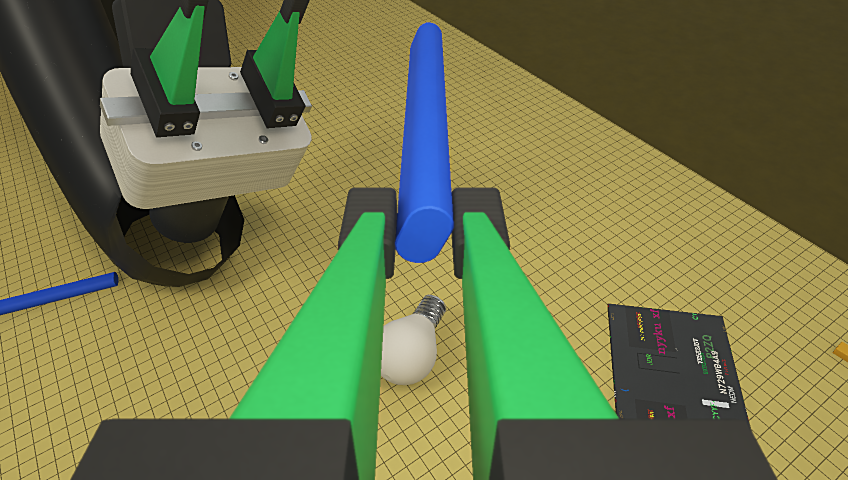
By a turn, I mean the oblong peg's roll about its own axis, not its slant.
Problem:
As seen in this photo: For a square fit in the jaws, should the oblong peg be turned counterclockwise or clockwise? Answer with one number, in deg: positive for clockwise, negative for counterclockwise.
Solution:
-24

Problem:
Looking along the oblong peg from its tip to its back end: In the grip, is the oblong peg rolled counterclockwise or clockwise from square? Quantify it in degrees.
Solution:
24° counterclockwise

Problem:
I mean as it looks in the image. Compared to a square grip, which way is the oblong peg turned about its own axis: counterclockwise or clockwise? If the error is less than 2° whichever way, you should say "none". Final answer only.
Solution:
Clockwise
